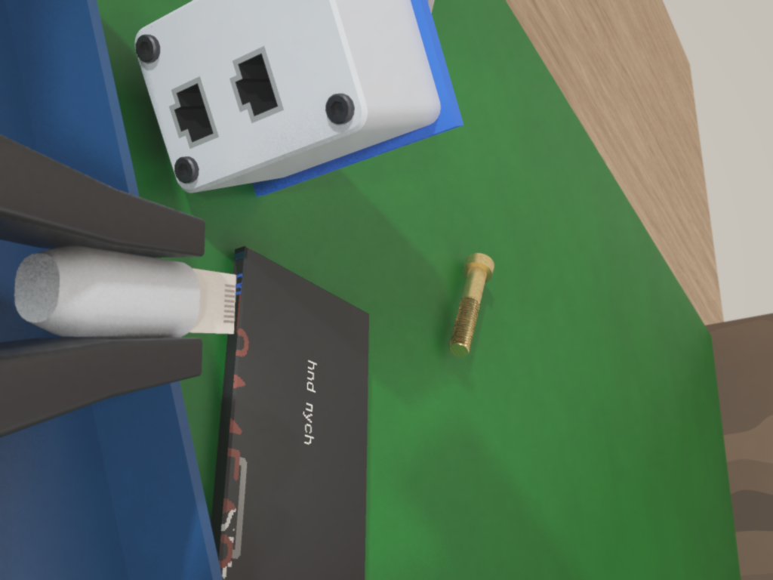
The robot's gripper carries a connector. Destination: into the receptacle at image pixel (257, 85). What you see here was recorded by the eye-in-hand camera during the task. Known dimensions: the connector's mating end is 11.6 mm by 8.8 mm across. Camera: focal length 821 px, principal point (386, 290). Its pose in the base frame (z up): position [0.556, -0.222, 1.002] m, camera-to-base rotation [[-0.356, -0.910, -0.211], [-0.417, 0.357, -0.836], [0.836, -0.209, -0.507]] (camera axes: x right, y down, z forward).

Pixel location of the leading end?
(221, 304)
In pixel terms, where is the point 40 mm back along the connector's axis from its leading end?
(73, 291)
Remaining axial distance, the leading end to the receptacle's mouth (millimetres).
29.0 mm
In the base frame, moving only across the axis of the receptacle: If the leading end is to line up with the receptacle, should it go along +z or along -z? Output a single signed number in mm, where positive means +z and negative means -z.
3.9
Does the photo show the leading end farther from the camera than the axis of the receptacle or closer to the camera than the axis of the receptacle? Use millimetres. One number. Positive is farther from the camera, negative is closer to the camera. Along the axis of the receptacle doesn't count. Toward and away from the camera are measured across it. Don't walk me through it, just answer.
-2.1
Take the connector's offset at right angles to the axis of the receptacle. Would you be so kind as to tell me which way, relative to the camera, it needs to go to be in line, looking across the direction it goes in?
Away from the camera
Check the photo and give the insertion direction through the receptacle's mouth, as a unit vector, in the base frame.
[-0.15, -0.99, 0.00]
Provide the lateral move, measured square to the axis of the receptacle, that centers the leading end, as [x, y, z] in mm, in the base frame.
[42.8, -6.6, 3.9]
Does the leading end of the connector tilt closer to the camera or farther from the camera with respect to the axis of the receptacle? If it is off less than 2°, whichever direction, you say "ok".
Farther
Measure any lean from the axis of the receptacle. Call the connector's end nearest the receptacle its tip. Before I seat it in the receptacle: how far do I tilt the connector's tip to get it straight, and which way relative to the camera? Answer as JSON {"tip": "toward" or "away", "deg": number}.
{"tip": "toward", "deg": 7}
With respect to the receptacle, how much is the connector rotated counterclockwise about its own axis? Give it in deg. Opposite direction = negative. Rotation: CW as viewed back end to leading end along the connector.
-13
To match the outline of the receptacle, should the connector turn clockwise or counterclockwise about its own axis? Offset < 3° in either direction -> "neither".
Counterclockwise
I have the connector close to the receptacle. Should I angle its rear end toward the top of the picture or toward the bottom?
Bottom
